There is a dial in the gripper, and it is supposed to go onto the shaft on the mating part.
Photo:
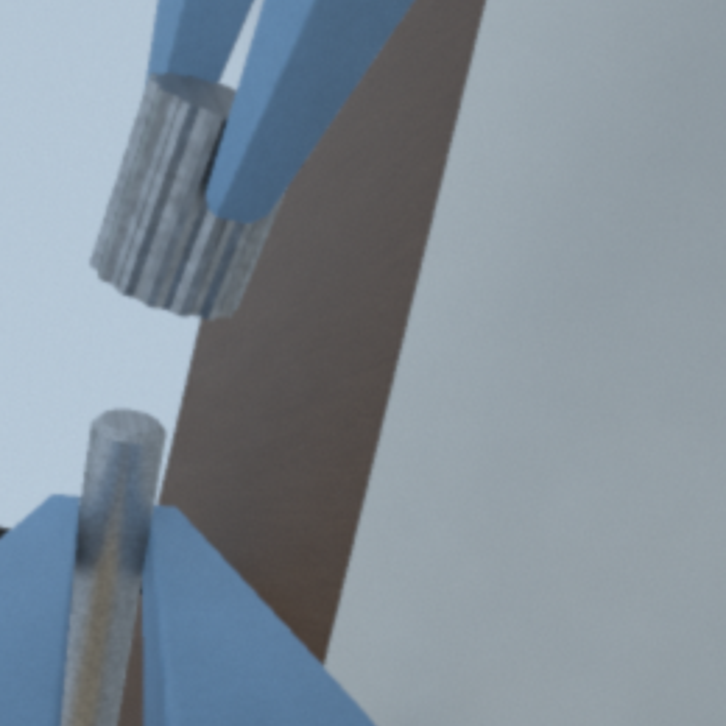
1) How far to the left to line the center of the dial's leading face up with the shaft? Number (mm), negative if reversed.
1.2
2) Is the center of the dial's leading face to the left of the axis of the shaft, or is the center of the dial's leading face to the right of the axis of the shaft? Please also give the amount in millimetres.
Right, 1.2 mm
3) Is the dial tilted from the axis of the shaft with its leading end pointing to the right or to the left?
Left
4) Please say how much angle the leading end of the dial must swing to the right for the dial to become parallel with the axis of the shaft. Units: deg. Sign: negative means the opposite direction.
11
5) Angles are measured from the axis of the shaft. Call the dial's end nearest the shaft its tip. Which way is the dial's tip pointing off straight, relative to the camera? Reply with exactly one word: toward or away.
away
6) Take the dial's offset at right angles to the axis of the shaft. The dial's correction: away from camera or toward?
Toward the camera.
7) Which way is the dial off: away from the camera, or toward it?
away
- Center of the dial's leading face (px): (163, 283)
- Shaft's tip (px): (129, 420)
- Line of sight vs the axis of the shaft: 69°
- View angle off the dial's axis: 72°
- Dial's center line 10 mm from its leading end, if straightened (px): (180, 175)
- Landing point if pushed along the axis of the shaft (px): (142, 414)
